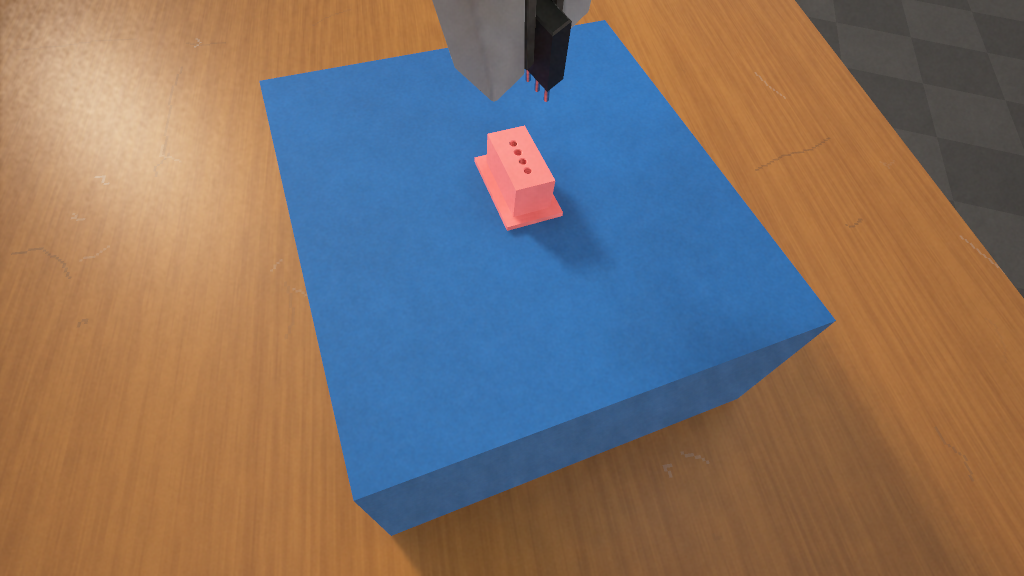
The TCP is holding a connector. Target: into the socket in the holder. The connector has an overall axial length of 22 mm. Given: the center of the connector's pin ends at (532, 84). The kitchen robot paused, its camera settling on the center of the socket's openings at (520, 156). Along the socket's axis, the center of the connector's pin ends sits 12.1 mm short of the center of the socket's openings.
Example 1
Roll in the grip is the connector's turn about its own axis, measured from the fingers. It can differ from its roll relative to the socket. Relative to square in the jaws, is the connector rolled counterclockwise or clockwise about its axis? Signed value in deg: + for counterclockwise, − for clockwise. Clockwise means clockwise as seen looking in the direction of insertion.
-6
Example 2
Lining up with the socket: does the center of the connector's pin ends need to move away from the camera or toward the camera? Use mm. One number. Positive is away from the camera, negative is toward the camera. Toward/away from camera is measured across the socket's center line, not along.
-6.1
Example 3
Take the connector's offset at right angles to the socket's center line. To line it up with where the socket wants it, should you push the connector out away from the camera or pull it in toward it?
Pull in
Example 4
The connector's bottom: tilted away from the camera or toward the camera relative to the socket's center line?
away
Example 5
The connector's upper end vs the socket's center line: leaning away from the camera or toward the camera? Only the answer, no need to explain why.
toward
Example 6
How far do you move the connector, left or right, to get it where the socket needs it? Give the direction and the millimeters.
0.7 mm left
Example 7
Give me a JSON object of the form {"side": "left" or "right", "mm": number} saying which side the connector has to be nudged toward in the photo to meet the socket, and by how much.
{"side": "left", "mm": 0.7}
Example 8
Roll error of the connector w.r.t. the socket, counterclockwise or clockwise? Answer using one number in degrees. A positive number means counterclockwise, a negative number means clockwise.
19
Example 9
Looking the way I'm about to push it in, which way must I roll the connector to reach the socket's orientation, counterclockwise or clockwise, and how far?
Clockwise, 19°.
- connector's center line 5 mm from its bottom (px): (533, 69)
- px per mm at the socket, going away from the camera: 3.7
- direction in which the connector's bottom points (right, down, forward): [0.02, 0.15, 0.99]
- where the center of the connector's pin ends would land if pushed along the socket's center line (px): (526, 135)
